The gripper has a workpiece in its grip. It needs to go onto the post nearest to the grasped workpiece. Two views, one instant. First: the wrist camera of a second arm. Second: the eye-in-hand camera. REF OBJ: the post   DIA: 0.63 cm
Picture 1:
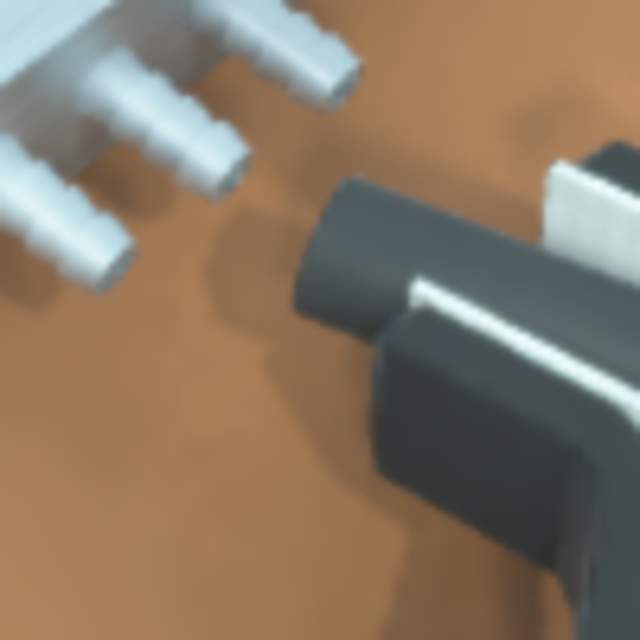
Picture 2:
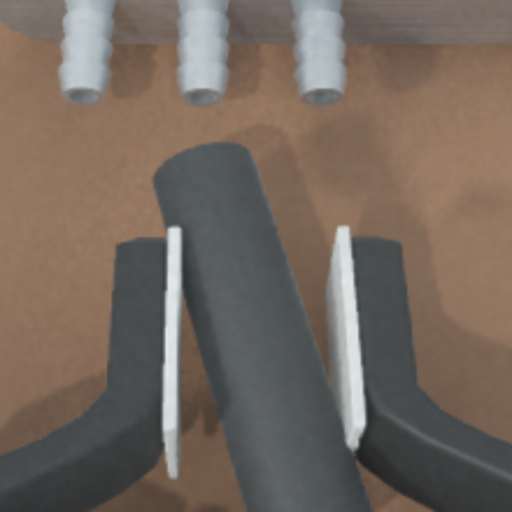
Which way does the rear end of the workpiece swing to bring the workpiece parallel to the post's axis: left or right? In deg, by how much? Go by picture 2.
left, 15 degrees
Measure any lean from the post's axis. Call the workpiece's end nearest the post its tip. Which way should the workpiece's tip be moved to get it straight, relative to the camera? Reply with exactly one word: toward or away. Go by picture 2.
toward
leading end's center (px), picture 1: (321,243)
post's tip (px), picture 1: (232,178)
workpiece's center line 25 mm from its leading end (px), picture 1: (635,368)
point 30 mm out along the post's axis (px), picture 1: (541,411)
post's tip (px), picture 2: (202,97)
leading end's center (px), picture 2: (202,168)
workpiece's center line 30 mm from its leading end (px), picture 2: (280,421)
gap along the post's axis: 9 mm
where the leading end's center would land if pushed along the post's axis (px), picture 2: (202,97)
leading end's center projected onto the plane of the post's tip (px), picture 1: (233,177)
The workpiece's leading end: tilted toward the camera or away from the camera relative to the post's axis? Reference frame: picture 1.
toward
